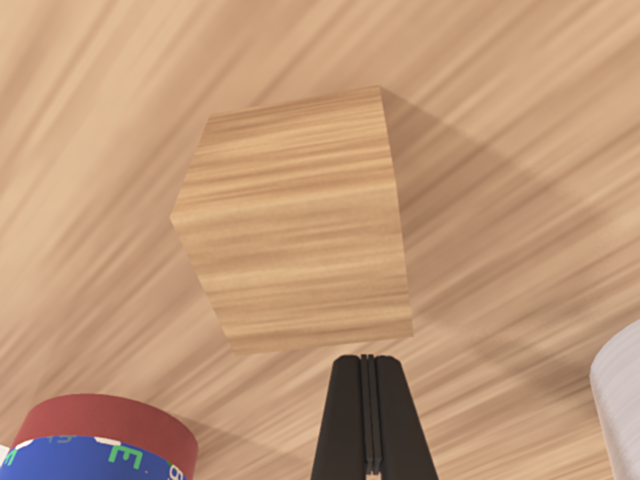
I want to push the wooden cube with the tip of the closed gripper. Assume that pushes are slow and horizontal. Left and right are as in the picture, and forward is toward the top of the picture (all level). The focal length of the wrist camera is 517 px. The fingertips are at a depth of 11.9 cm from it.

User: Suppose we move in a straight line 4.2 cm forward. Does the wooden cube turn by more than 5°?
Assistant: Yes.
